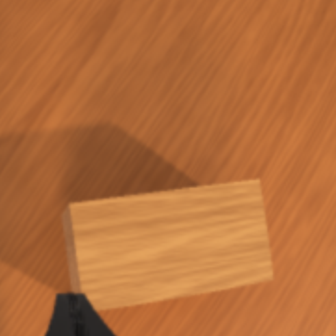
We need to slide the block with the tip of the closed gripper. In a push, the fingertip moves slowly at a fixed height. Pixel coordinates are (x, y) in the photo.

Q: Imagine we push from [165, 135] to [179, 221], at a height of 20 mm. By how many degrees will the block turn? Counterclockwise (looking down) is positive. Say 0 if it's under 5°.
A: -25
